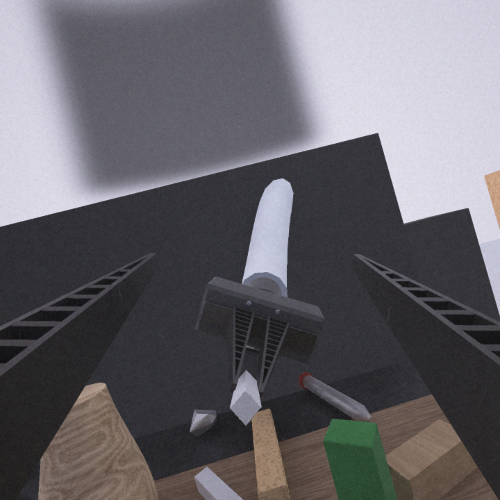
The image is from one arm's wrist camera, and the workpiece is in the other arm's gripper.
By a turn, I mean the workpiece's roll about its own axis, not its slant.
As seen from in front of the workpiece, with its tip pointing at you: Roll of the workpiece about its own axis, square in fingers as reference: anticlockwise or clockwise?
clockwise
